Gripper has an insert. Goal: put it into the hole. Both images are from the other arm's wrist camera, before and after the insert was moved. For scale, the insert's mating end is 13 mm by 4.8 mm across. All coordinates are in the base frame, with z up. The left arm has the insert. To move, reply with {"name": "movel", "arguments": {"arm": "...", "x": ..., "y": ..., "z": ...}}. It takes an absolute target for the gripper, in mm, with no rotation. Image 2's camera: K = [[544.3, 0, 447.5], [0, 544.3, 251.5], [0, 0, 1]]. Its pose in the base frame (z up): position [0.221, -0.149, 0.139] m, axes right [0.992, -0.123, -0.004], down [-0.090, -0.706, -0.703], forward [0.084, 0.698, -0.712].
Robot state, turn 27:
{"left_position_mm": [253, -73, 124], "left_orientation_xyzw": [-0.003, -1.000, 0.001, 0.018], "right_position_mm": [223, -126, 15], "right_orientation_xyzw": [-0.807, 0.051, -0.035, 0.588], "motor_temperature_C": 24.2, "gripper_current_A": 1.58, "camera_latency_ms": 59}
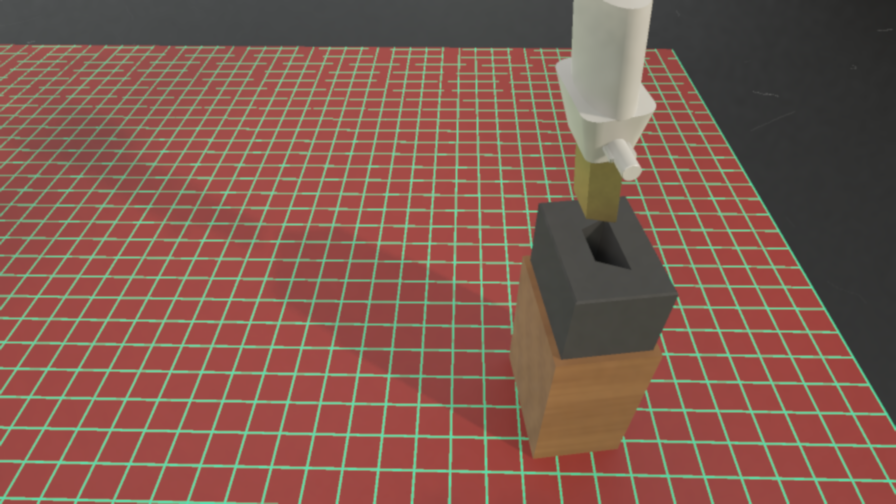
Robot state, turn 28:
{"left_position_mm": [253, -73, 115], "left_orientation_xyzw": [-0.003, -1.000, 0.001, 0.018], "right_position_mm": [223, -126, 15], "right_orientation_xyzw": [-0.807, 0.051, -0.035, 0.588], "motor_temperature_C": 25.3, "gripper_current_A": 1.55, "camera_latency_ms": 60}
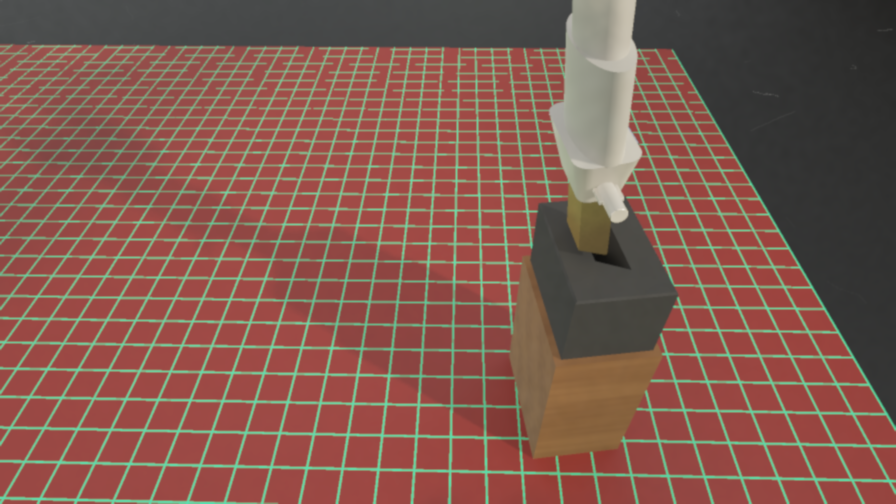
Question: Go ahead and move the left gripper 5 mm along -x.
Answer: {"name": "movel", "arguments": {"arm": "left", "x": 248, "y": -73, "z": 115}}
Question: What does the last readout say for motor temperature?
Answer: 25.3 C
